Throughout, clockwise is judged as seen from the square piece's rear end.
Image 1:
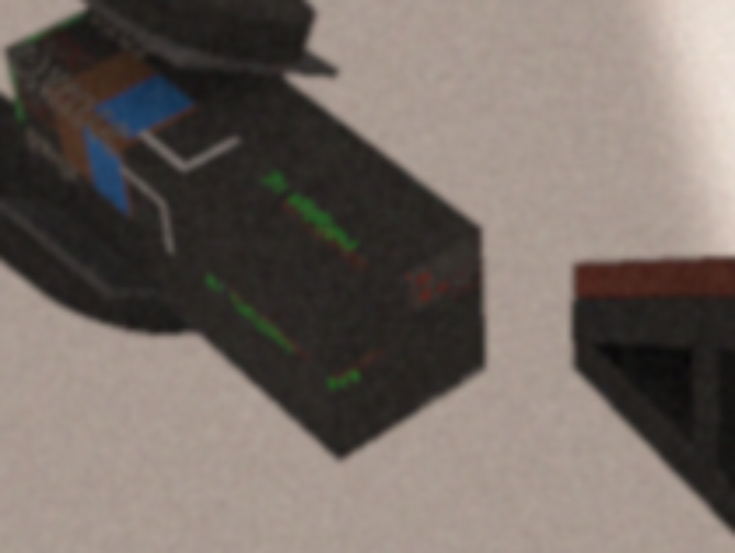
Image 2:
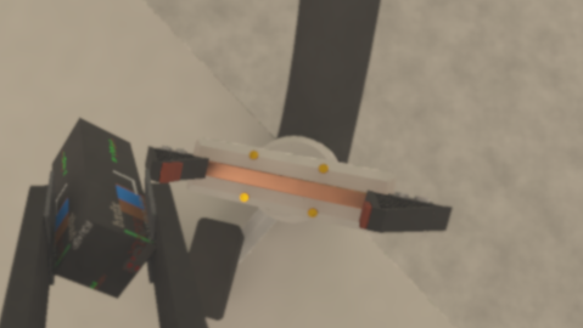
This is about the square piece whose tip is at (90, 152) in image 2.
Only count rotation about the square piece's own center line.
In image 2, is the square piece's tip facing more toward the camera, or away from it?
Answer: away

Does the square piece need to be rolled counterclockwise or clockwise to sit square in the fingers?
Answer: counterclockwise

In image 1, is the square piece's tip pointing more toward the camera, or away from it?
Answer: toward
